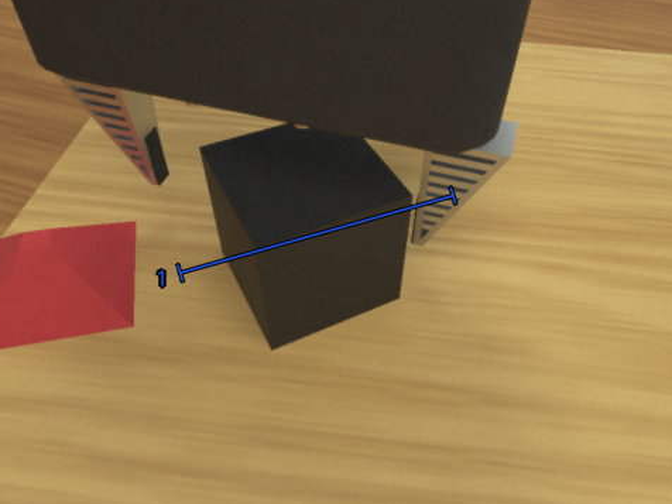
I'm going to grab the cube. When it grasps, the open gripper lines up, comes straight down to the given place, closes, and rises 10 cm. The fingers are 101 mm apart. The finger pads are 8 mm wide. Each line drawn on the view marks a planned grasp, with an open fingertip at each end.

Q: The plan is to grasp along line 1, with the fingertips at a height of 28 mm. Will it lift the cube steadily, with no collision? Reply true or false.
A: true
